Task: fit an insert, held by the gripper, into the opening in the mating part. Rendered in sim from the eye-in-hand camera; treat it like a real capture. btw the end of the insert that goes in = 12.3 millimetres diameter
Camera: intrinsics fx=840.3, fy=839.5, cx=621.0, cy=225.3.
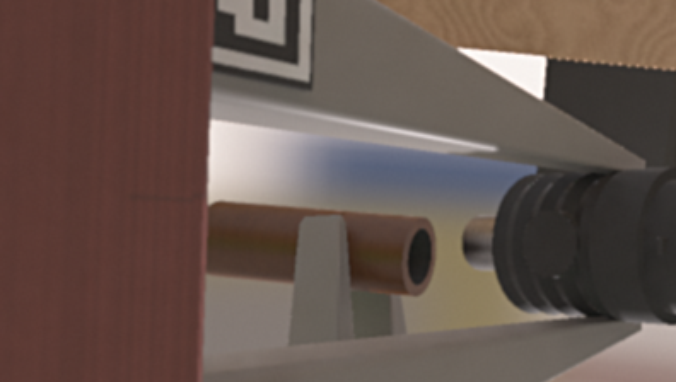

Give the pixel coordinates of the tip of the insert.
(479, 242)

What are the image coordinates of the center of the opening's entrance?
(420, 256)

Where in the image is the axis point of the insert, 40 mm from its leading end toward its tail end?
(632, 245)

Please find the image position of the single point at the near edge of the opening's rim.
(407, 256)

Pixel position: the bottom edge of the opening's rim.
(417, 285)

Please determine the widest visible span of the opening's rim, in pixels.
58 px

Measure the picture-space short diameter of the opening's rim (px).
24 px

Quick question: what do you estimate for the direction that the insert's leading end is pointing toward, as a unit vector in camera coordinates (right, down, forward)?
[-0.85, 0.00, 0.53]

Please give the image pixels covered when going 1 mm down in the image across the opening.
4.5

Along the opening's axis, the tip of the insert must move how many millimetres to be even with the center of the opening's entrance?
13 mm

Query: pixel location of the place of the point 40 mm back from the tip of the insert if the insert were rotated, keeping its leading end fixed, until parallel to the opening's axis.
(655, 257)

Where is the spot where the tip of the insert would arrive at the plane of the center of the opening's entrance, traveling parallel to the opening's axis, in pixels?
(426, 237)

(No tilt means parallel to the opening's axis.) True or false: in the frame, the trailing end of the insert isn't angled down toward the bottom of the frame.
True

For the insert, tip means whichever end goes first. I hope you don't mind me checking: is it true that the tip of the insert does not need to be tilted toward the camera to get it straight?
No

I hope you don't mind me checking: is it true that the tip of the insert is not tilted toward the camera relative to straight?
Yes

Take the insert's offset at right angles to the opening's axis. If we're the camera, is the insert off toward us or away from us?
away from us
